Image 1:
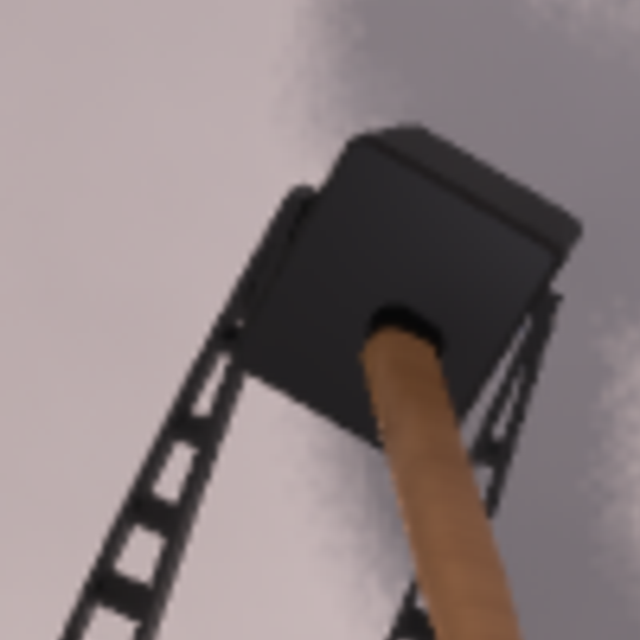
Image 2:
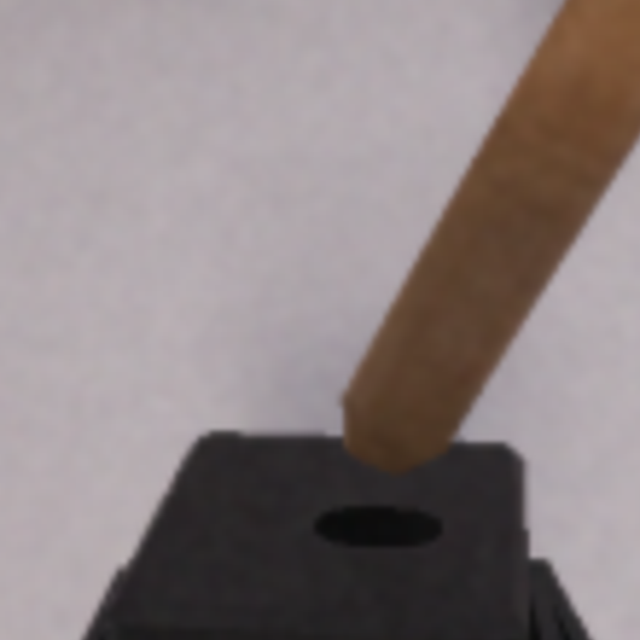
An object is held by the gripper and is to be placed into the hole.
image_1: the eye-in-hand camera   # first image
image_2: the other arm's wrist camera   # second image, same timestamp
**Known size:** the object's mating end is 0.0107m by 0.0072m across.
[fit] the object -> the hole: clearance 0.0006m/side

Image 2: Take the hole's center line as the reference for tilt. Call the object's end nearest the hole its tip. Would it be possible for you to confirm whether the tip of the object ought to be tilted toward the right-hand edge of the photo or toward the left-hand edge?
It ought to be tilted toward the right-hand edge.
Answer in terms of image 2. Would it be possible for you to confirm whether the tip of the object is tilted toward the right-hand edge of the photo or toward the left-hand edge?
It is tilted toward the left-hand edge.
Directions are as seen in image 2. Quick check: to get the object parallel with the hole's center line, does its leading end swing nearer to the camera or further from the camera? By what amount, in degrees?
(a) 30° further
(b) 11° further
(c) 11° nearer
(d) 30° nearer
c
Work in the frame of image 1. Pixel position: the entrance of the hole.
[405, 337]
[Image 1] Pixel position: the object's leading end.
[395, 344]
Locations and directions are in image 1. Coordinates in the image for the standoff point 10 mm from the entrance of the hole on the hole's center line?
[392, 350]
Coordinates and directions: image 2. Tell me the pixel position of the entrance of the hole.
[378, 526]
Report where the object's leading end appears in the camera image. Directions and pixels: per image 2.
[376, 453]
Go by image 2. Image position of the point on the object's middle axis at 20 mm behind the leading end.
[479, 275]
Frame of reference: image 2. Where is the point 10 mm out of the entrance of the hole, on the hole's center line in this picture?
[379, 426]
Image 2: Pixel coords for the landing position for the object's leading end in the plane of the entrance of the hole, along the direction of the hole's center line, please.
[375, 525]
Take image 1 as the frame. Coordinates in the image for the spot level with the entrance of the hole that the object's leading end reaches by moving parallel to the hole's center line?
[404, 335]
